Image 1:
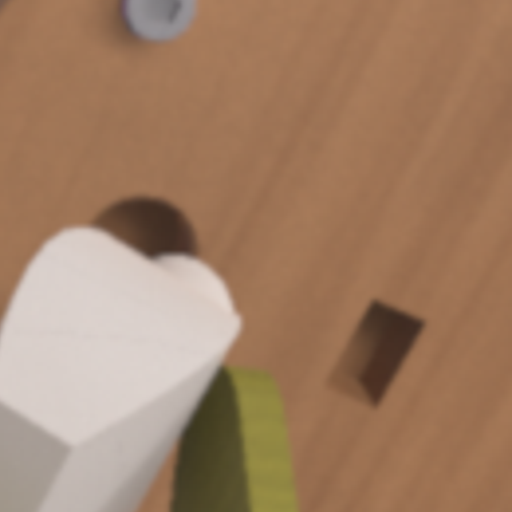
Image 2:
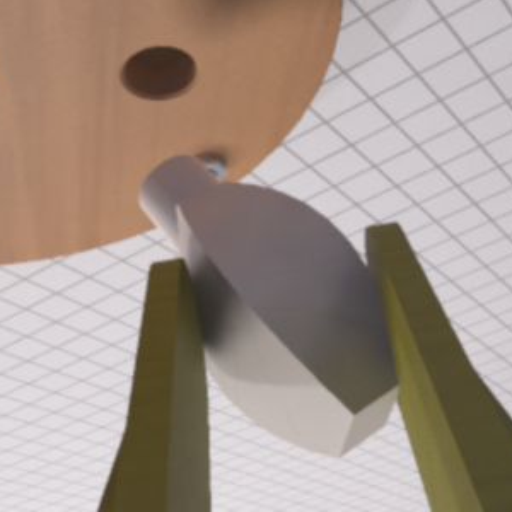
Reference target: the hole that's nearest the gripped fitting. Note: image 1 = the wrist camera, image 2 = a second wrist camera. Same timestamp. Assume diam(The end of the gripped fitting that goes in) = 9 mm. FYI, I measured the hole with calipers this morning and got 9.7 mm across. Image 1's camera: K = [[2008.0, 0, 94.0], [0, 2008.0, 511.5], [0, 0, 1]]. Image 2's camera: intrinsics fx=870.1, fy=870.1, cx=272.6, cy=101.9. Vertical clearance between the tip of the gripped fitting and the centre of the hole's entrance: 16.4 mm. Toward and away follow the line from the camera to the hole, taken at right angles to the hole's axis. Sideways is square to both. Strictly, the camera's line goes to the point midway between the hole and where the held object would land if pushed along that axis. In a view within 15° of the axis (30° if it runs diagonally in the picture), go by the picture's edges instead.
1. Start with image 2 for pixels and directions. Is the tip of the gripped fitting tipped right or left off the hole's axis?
left
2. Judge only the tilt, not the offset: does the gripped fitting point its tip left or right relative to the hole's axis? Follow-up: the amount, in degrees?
left, 28°
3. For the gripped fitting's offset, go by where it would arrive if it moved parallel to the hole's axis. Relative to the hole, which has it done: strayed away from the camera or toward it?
away
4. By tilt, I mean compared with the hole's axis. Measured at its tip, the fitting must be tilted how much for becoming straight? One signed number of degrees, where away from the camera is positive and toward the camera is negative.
-5°
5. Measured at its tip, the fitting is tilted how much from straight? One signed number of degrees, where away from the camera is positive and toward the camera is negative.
+5°
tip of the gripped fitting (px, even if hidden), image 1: [178, 310]
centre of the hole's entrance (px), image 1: [137, 254]
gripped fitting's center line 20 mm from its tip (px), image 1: [93, 388]
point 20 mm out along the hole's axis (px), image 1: [181, 345]
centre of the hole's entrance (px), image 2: [160, 74]
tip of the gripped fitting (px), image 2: [169, 182]
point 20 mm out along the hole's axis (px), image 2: [170, 200]
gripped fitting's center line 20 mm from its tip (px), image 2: [267, 298]
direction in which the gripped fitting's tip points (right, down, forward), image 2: [-0.60, -0.58, 0.55]
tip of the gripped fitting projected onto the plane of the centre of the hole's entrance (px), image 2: [161, 81]
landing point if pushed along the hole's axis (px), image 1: [142, 238]
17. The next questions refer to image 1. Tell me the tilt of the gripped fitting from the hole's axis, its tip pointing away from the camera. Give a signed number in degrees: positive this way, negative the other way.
18
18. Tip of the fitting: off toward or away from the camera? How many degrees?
Away, 18°
